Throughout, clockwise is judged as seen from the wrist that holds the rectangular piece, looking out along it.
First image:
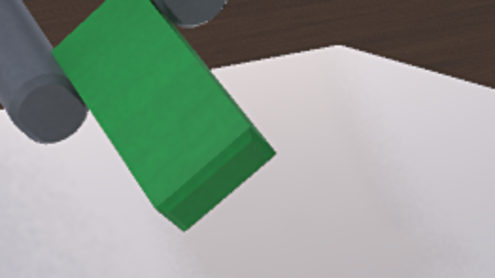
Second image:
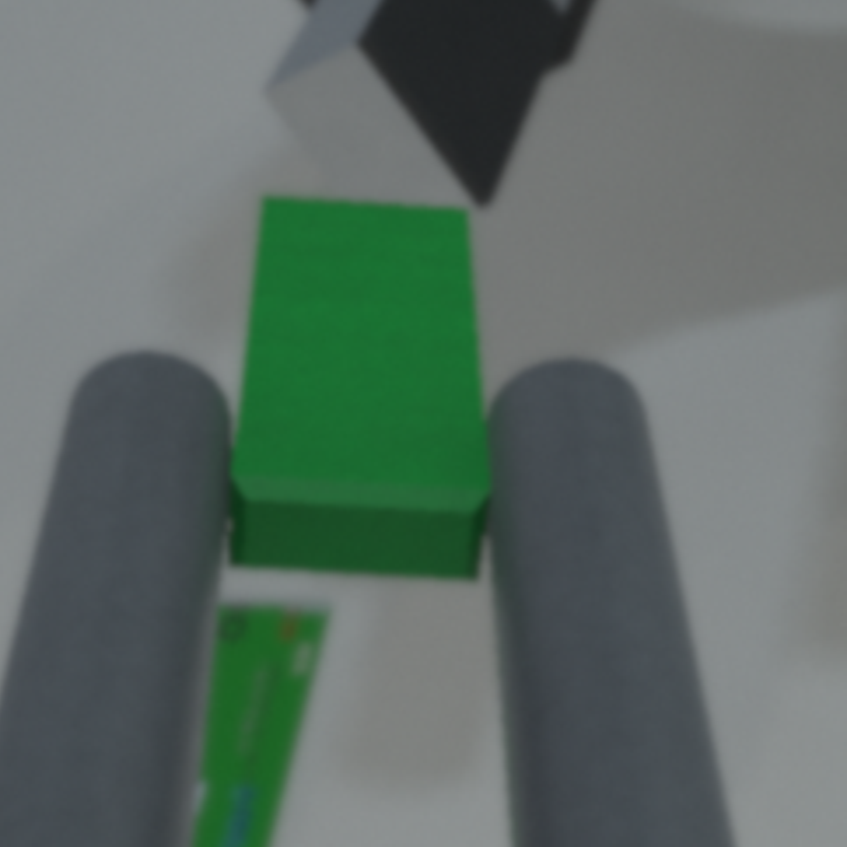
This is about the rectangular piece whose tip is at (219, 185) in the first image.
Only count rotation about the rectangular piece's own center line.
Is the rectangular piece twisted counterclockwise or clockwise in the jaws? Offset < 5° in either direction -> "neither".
neither
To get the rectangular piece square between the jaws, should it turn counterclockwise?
Yes
